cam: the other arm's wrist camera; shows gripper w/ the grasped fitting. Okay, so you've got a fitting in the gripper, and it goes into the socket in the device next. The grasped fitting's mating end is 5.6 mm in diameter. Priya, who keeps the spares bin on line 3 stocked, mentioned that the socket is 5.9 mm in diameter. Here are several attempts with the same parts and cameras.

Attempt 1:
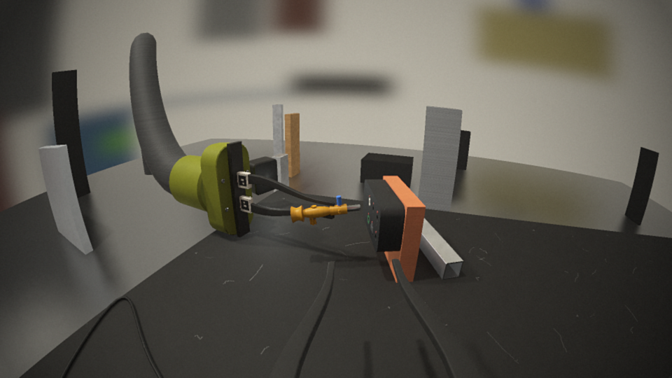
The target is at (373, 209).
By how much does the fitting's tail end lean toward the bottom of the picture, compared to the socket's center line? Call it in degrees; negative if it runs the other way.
6

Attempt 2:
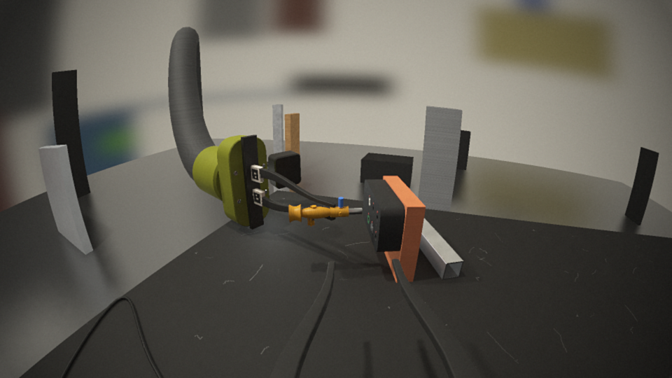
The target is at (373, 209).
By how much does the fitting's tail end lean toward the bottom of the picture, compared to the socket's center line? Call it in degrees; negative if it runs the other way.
2

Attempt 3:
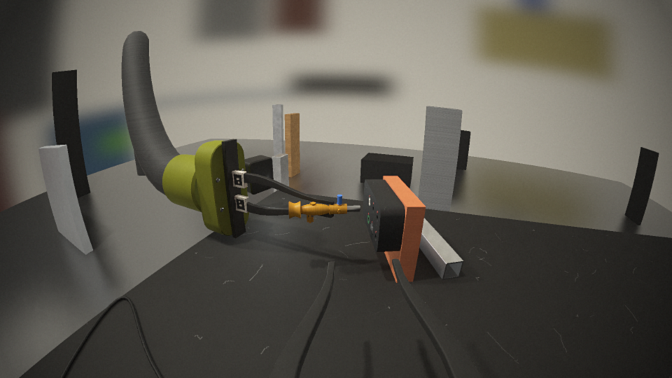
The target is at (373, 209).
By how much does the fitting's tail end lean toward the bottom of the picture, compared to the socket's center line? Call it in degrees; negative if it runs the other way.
1

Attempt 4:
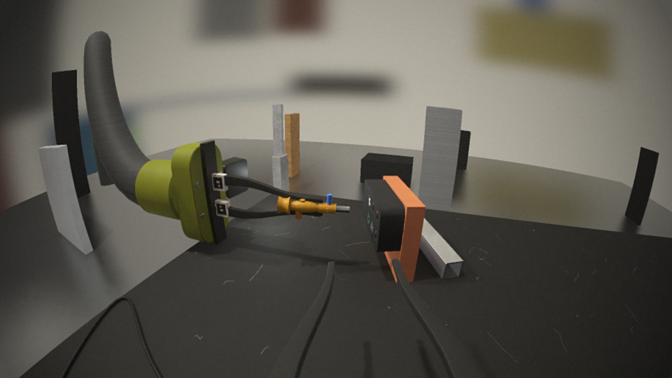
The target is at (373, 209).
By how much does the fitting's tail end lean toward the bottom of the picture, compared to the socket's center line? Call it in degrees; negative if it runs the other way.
-4

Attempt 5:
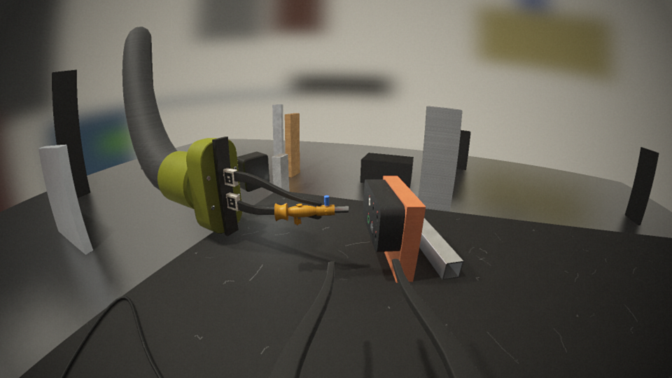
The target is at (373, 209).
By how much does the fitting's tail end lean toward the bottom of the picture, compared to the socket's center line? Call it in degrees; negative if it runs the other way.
2

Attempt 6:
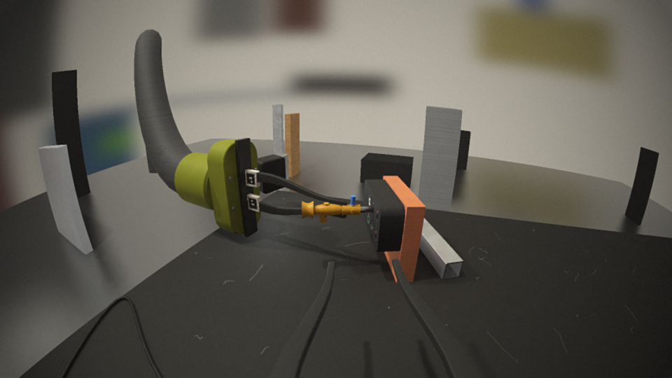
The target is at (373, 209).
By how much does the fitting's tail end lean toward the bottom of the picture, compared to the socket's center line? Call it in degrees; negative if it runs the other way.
0

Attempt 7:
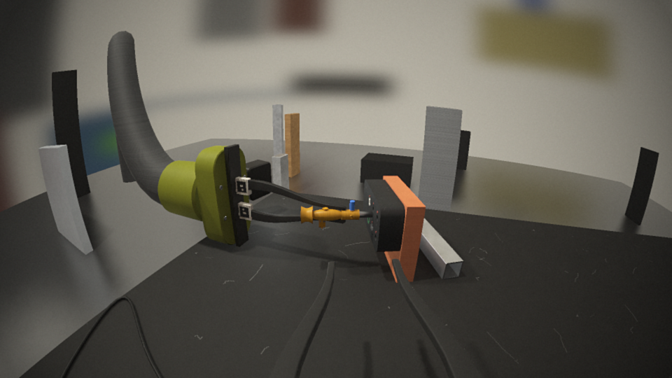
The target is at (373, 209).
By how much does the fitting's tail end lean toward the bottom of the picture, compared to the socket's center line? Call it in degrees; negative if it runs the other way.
0

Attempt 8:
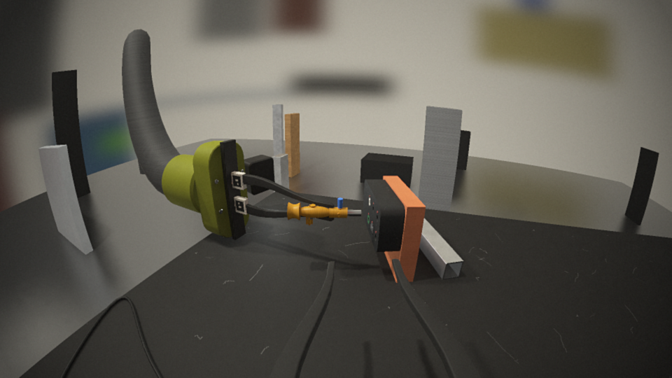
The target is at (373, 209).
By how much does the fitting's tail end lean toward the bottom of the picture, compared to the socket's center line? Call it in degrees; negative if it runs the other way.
-2
